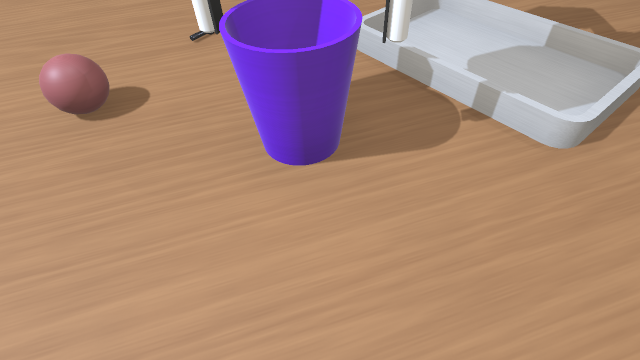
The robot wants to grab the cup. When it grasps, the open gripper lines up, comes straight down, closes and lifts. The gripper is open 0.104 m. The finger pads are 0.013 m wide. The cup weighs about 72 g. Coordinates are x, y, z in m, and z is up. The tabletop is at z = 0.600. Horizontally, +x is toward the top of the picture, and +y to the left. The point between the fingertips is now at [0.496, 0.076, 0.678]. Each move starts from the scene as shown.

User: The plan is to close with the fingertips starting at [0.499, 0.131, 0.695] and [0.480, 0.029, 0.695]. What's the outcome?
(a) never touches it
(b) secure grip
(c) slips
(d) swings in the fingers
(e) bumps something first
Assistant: a

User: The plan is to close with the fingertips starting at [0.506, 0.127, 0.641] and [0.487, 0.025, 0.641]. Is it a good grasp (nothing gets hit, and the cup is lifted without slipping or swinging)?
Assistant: Yes

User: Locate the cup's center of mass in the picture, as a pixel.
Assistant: [297, 90]

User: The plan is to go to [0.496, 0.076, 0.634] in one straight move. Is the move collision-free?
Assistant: Yes

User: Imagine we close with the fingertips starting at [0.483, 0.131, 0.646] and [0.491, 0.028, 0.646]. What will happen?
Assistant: It's held firmly, and lifts cleanly.

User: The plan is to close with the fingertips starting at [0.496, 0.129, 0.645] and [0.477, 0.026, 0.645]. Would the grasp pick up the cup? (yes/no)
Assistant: yes

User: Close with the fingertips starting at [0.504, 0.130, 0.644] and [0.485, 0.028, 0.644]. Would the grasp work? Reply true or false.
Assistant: true

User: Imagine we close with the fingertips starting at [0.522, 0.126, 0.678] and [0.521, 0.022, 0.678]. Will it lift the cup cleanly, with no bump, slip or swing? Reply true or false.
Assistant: false

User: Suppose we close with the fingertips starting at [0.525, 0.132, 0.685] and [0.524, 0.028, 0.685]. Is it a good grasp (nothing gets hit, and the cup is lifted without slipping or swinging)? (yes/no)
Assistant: no

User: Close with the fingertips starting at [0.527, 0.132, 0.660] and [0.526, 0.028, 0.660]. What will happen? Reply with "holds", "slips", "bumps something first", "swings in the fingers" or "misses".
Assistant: slips

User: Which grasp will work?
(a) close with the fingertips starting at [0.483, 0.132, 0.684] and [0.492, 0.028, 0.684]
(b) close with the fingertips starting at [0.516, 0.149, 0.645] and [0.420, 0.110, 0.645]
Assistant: (a)
